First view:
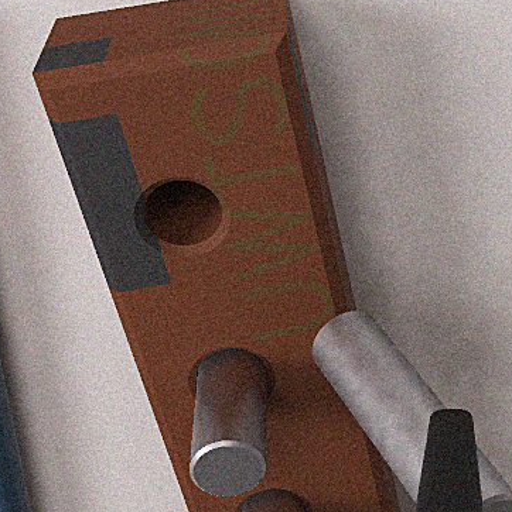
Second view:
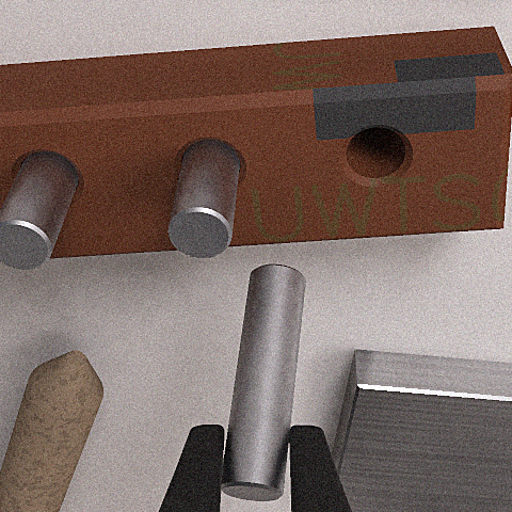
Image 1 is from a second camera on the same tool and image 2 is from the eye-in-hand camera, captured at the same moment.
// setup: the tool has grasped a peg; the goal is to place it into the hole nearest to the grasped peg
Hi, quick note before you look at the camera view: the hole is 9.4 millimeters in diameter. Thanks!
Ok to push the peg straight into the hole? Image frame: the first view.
No. Tilt the peg's back end 23° to the left and 3° toward the viewer, pivoting on its tip. Shift the peg 19.7 mm to the left and 12.8 mm toward the viewer. Then push it straight in.
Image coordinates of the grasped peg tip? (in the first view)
[343, 338]
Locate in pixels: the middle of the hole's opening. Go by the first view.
[182, 217]
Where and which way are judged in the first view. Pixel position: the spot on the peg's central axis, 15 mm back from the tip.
[400, 412]
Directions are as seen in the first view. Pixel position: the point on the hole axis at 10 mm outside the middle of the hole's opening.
[176, 261]
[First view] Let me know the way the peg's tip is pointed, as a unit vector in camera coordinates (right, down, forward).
[-0.54, -0.50, 0.68]
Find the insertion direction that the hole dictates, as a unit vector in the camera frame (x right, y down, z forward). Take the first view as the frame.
[-0.17, -0.50, 0.85]
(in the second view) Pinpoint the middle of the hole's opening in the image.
[376, 156]
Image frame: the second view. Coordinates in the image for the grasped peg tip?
[278, 276]
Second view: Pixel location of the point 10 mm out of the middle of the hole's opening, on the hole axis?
[380, 192]
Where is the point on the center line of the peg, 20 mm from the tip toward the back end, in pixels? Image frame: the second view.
[263, 394]
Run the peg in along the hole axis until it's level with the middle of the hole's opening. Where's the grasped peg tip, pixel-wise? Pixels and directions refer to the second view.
[279, 246]
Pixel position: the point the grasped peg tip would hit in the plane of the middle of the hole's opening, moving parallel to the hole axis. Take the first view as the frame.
[340, 302]
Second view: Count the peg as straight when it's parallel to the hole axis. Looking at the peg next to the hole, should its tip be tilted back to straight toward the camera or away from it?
Its tip should be tilted back away from the camera.
